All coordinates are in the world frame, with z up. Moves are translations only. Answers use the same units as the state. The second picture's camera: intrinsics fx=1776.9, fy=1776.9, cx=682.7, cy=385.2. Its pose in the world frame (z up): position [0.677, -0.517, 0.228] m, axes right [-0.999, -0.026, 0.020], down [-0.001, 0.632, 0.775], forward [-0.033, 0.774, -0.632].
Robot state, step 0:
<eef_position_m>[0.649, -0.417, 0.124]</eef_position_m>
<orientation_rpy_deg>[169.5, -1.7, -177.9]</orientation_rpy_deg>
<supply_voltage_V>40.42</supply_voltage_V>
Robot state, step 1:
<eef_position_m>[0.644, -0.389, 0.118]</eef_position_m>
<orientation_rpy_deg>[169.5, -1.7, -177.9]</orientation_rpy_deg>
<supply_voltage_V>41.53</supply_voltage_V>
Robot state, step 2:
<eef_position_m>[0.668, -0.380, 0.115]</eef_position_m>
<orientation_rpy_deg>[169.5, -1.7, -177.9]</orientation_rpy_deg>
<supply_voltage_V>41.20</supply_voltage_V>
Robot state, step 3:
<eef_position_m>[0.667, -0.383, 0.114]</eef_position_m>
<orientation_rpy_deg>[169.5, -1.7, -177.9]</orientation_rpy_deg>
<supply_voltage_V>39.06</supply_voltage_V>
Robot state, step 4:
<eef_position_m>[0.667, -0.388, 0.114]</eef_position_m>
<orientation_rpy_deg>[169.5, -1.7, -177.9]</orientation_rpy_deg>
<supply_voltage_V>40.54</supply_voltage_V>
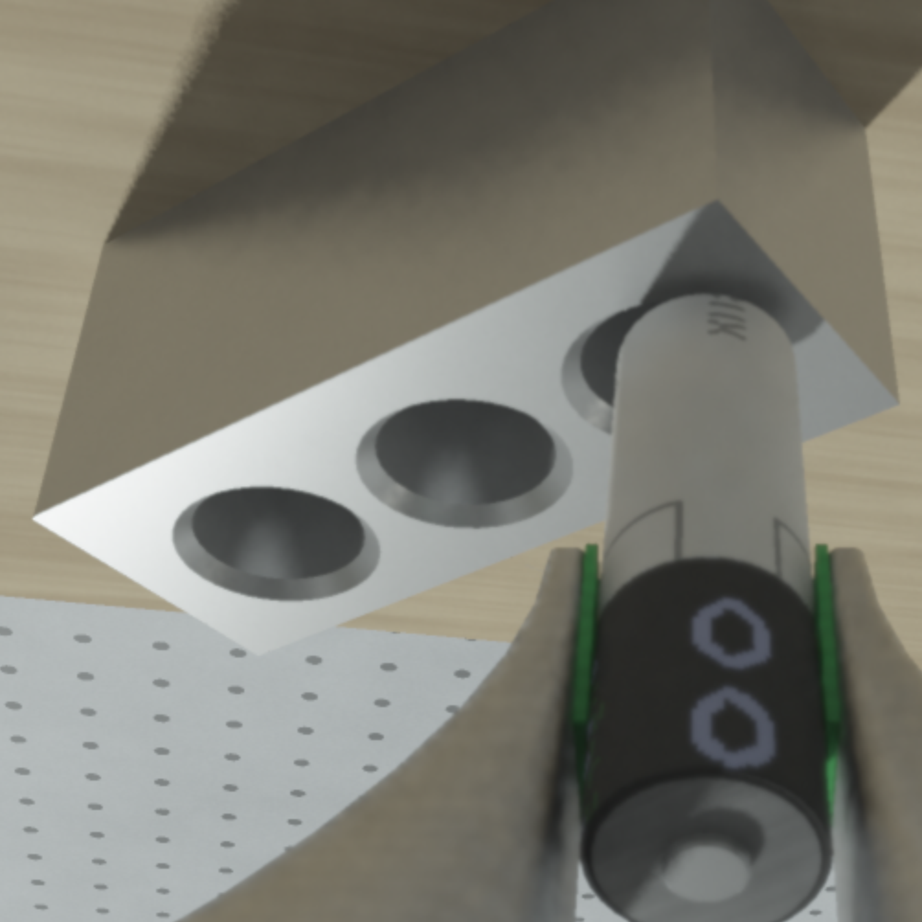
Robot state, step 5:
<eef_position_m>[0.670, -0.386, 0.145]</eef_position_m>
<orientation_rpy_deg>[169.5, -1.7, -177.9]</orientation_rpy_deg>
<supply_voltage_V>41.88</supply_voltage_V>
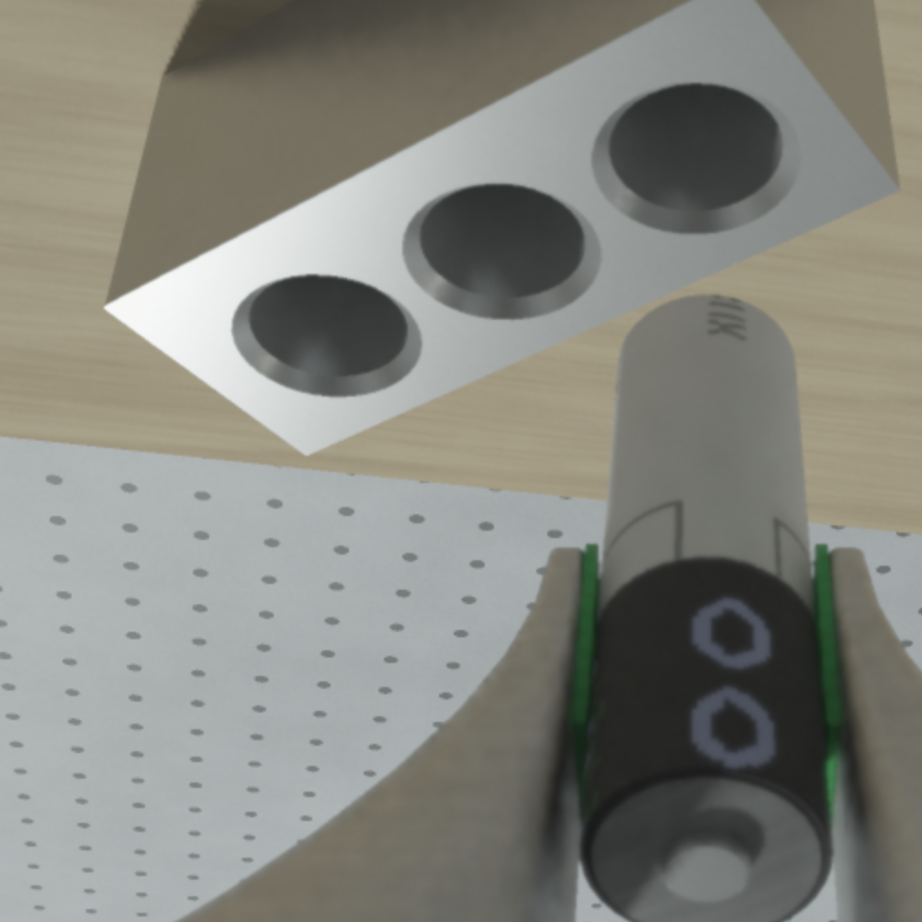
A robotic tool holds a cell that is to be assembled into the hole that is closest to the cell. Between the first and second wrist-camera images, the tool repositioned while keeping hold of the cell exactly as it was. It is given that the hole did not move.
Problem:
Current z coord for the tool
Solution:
0.145

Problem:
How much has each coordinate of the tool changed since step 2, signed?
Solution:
[0.002, -0.006, 0.030]

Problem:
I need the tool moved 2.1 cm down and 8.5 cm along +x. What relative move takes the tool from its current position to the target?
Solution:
[0.085, 0.000, -0.021]
